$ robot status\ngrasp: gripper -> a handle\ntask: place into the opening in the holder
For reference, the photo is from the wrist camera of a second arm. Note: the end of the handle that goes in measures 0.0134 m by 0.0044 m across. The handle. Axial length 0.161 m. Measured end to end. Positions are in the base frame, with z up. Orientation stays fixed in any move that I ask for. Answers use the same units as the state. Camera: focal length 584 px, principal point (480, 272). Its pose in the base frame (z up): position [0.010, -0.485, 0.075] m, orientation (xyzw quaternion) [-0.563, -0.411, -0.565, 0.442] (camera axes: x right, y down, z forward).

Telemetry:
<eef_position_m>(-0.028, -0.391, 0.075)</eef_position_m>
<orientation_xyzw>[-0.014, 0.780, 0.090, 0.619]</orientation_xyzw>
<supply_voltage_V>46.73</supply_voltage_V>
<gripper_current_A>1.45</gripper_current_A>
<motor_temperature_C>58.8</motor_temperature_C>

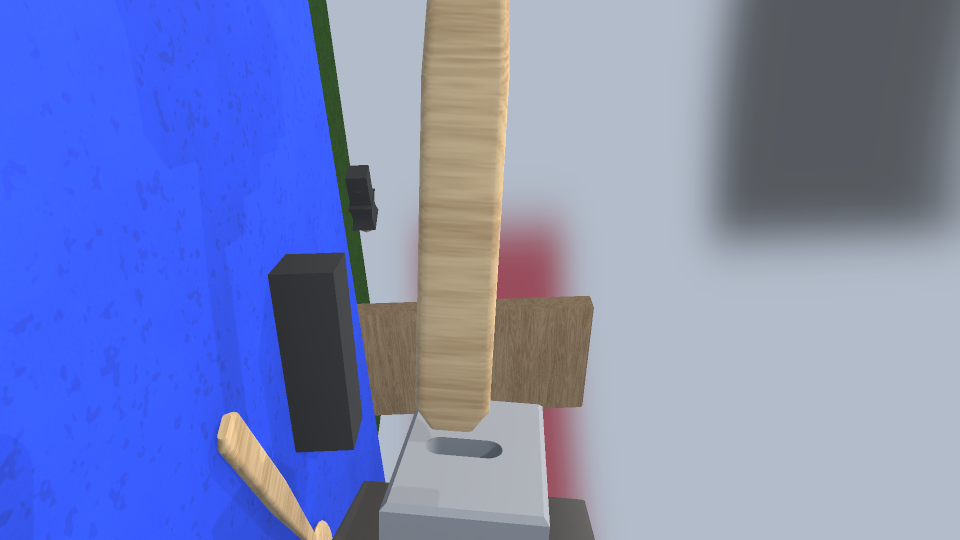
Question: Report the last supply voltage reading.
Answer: 46.73 V
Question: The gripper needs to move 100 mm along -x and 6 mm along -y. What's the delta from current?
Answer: (-0.100, -0.006, 0.000)
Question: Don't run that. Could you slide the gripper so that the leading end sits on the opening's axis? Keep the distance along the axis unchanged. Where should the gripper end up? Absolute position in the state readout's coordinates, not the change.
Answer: (-0.028, -0.385, 0.078)
